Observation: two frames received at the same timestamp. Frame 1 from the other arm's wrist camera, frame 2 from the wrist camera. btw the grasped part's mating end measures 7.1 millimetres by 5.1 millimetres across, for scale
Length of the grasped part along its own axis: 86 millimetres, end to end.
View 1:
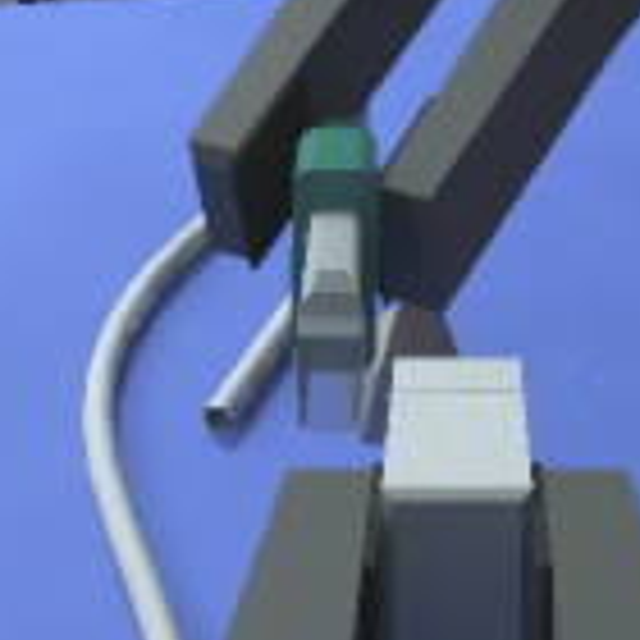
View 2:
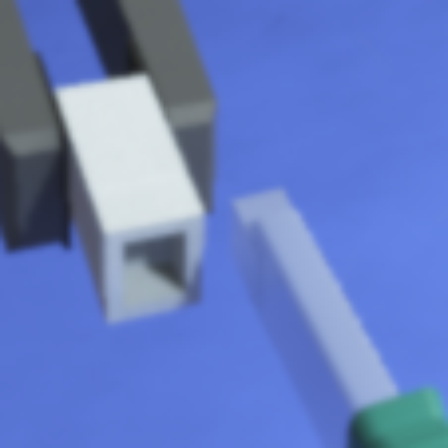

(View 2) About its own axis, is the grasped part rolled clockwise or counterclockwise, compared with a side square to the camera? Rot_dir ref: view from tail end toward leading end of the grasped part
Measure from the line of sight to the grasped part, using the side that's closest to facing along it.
clockwise
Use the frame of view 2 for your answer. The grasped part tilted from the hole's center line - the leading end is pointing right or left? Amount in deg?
left, 2°
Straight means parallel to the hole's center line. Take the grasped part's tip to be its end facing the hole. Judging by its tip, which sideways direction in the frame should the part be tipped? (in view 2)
Right
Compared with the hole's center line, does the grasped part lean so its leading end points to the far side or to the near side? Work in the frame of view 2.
near side
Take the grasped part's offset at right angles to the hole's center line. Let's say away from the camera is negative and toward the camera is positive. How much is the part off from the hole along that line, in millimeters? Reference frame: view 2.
+0.8 mm
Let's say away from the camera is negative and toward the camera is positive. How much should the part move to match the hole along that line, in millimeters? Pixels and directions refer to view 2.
-0.8 mm
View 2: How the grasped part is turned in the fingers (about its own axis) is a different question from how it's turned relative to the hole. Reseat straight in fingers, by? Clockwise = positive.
-8°
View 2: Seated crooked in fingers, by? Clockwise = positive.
+8°
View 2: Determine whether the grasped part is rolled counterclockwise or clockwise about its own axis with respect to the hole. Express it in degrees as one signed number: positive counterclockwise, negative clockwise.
+1
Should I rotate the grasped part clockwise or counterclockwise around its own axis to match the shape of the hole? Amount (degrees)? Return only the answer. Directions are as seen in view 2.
clockwise, 1°
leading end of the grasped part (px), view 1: (329, 382)
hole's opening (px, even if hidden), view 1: (457, 435)
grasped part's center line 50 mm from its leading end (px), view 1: (337, 225)
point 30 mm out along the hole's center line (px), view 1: (457, 310)
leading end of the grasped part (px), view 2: (254, 220)
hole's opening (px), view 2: (154, 269)
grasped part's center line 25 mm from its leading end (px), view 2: (353, 408)
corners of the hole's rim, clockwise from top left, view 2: (123, 243), (186, 230), (185, 294), (123, 307)
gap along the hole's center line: 0.4 mm
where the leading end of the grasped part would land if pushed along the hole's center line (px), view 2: (253, 218)
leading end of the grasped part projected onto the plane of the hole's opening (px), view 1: (328, 383)
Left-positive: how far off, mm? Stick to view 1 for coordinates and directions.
10.0 mm
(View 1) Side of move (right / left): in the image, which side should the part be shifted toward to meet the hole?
Right
